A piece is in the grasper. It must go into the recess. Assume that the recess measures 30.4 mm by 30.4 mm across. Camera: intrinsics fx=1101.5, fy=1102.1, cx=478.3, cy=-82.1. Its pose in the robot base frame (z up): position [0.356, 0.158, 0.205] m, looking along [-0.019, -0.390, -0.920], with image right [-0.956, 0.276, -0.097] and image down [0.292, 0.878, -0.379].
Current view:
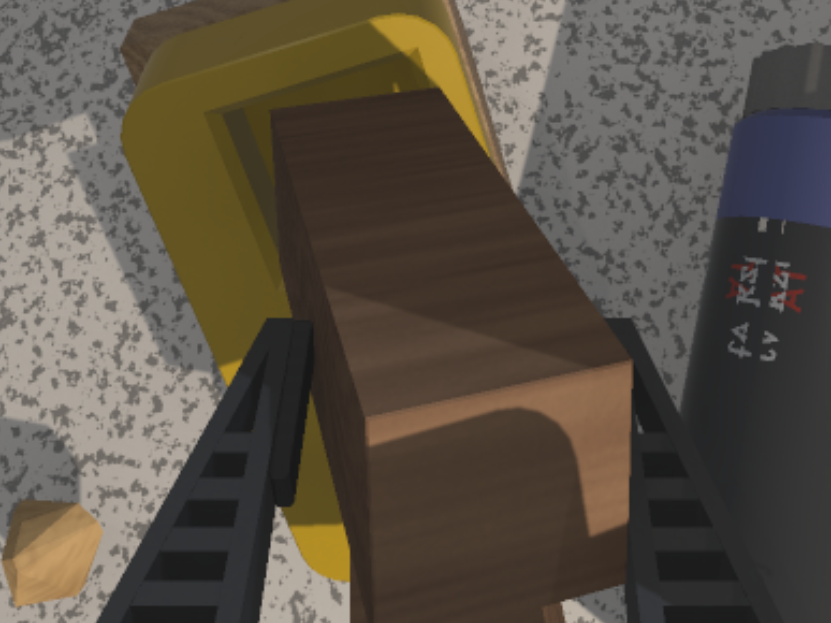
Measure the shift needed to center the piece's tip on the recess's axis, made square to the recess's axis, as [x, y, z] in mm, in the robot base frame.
[2.6, 0.5, -0.4]
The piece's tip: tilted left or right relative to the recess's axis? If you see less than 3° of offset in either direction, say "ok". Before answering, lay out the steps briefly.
Tip at (359, 175)
50 mm back along its center line: (445, 371)
If it were straight, that would be at (362, 404)
The difference has a component of 83.2 px right
At about 8.83 px/mm, that's 83.2 / 8.83 = 9.4 mm
Its tail end leans asin(9.4 / 50) = 11° that way, so its tip points left
Answer: Left
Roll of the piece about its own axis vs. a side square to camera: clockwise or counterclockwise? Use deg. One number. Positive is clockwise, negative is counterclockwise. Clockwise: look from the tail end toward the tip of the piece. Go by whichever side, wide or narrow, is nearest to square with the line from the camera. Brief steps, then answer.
Across its tip, its midline runs from (274, 188) to (440, 163)
Square to the camera, that would run from (281, 213) to (436, 139)
So it's rolled about 19° clockwise
Answer: 19
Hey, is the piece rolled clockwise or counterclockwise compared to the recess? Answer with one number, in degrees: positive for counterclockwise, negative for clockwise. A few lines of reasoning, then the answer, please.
Across its tip, its midline runs from (274, 188) to (440, 163)
Matched to the recess, that would run from (279, 209) to (437, 143)
So it's rolled about 16° clockwise
Answer: -16
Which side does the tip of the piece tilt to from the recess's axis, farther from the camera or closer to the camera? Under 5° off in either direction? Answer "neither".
neither
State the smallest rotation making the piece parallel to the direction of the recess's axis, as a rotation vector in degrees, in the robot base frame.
[0, 9, -8]
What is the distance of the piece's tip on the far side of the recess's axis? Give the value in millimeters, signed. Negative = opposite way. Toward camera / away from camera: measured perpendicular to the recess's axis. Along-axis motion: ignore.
-1.4
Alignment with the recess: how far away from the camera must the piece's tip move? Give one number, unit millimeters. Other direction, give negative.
1.4
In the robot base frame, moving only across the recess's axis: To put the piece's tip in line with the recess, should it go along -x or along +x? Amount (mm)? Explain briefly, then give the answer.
Move right ≈ -2.3 mm, along [-0.95, 0.23, -0.20]
Move farther from the camera ≈ 1.4 mm, along [0.31, 0.72, -0.63]
x: -2.3 × -0.95 + 1.4 × 0.31 = 2.6 mm
Answer: 2.6 mm +x
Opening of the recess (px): (345, 173)
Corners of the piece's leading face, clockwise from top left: (269, 108), (439, 86), (442, 237), (279, 265)
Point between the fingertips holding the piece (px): (449, 334)
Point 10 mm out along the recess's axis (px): (344, 207)
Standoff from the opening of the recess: 3.3 mm
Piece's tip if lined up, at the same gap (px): (344, 183)
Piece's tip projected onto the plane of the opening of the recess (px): (359, 164)
